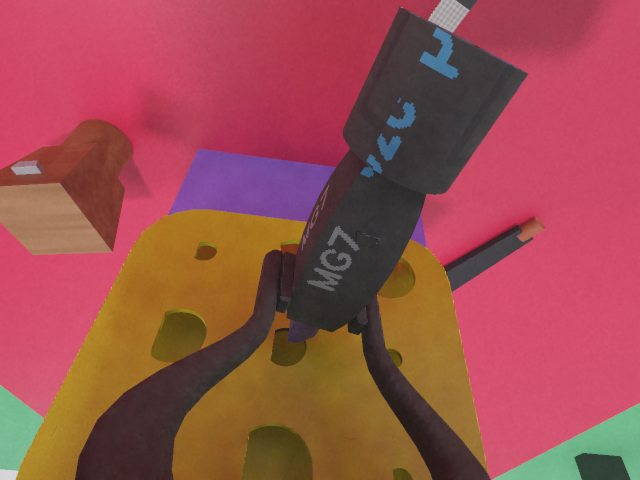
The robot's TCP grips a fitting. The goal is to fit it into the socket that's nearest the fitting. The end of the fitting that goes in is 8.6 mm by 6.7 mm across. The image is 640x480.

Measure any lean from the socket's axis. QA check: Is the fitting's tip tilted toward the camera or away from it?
The tip is tilted 12° toward the camera.

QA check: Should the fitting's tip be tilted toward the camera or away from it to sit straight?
The tip should be tilted 12° away from the camera.

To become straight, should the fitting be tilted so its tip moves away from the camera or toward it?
It should be tilted so its tip moves away from the camera.

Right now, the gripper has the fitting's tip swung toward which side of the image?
Left

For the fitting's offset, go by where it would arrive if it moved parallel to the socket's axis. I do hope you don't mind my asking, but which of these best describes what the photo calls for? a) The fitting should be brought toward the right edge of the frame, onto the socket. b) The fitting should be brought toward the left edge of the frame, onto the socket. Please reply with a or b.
b

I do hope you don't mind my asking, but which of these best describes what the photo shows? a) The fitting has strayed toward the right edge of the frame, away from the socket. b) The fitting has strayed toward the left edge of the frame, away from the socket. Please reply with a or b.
a

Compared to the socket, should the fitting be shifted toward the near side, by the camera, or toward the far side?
Toward the near side, 2 mm.

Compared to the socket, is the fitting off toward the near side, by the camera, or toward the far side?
Toward the far side, 2 mm.
